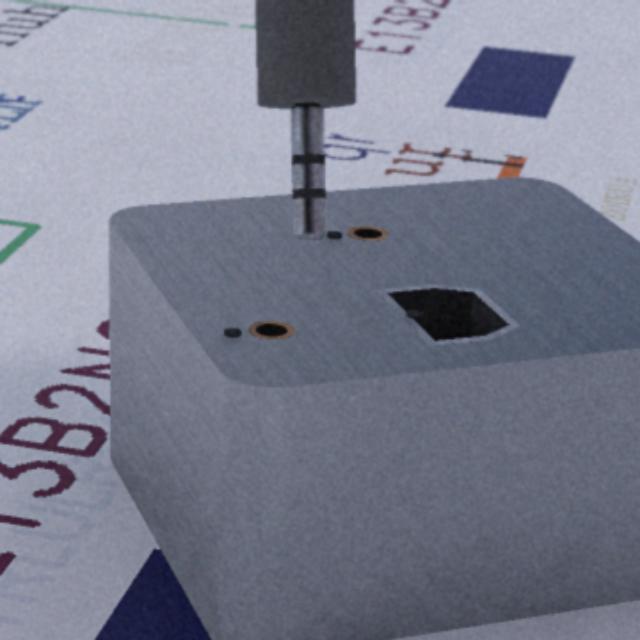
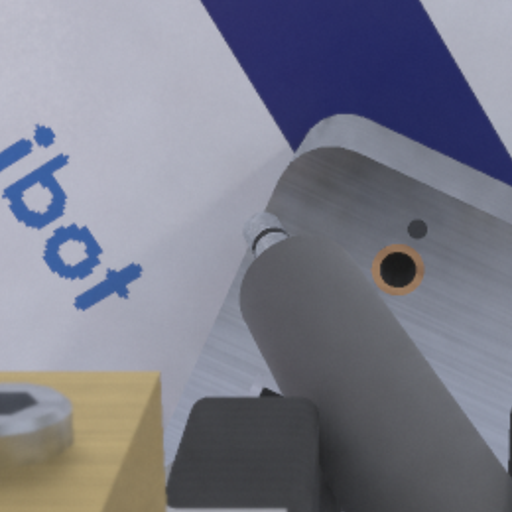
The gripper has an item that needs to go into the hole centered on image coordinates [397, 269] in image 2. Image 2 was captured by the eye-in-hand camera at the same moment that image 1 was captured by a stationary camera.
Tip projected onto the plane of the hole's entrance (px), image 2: (276, 200)
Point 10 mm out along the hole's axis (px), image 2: (397, 290)
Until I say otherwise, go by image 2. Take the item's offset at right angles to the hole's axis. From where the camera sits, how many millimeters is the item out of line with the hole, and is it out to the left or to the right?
12.3 mm, to the left
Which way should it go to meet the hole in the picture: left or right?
Right
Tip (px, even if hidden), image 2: (260, 227)
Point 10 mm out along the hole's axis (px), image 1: (274, 248)
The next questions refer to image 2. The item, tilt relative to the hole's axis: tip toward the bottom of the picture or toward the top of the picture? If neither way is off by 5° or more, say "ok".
Up
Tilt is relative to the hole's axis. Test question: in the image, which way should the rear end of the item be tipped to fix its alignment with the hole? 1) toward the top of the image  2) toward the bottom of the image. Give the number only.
1
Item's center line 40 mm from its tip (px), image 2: (401, 456)
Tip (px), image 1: (310, 239)
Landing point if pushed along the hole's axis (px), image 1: (302, 382)
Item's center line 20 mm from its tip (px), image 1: (305, 45)
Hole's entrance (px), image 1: (271, 330)
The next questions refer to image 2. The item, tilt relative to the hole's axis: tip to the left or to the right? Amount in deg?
Left, 19°
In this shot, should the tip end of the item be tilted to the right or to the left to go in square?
It should be tilted to the right.
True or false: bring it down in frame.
True
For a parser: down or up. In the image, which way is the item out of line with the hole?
up
